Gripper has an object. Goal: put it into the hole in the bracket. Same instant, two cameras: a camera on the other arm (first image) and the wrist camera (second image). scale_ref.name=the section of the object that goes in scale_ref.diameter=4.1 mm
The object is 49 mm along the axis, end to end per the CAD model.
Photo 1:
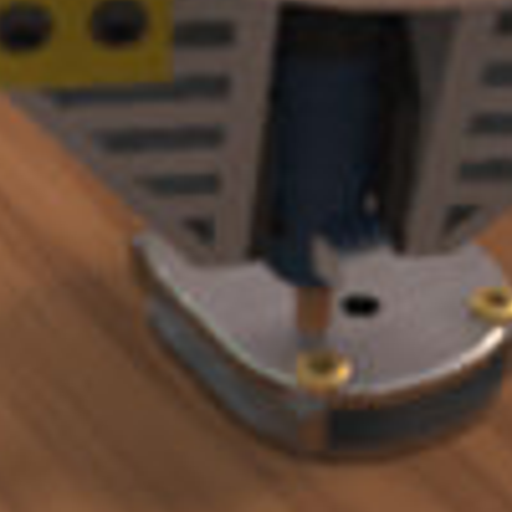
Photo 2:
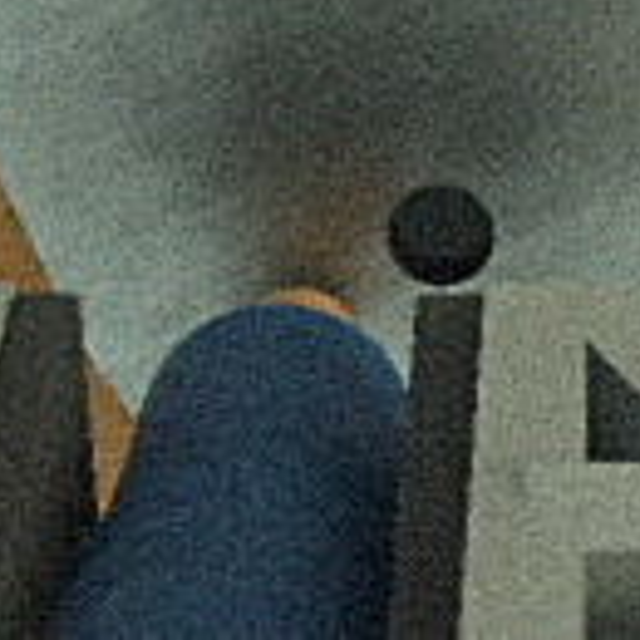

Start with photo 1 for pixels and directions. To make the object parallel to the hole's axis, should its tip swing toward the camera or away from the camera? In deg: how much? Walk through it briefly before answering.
If it were straight, the object would be seen about 52° from end-on
It's seen about 53° from end-on
Its back end leans 53 - 52 = 1° away from the camera, so its tip points toward the camera
Final answer: 1° away

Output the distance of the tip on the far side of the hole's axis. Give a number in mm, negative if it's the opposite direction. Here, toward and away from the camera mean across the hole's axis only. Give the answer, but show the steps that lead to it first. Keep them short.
Photo 1: tip at (313, 322), hole at (360, 305)
Photo 2: tip at (300, 335), hole at (440, 235)
Let g be the gap along the axis, d the offset away from photo 1's camera, and s the offset to the right in photo 1
s ≈ -4.9 mm
In photo 1 it looks -1.9 mm out along the axis: 0.79 g + 0.61 d + 0.01 s = -1.9
In photo 2 it looks 4.4 mm out along the axis: 0.43 g - 0.9 d + 0.01 s = 4.4
Solving: g = 1.1 mm, d = -4.4 mm
Final answer: -4.4

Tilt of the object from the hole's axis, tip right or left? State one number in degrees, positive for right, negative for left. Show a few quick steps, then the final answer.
Tip at (313, 322)
30 mm back along its center line: (322, 75)
If it were straight, that would be at (319, 78)
The difference has a component of 2.3 px right
At about 10.34 px/mm, that's 2.3 / 10.34 = 0.2 mm
Its back end leans asin(0.2 / 30) = 0° that way
Final answer: 0

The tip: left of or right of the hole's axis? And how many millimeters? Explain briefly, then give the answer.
Tip at (313, 322), hole at (360, 305)
Gap along the axis ≈ 1.1 mm
Pushed straight in, it lands at (312, 330)
Its miss has a component of 46.7 px left
Scale that way ≈ 9.61 px/mm
Offset = 46.7 / 9.61 = 4.9 mm
Final answer: 4.9 mm left
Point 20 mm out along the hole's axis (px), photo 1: (366, 148)
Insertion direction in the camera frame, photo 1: [-0.01, 0.75, 0.67]
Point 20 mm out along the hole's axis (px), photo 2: (400, 515)
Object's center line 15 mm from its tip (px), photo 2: (254, 543)
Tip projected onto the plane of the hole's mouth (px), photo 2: (303, 322)

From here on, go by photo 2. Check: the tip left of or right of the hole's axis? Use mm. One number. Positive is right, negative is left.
-4.7

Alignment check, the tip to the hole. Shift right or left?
Right
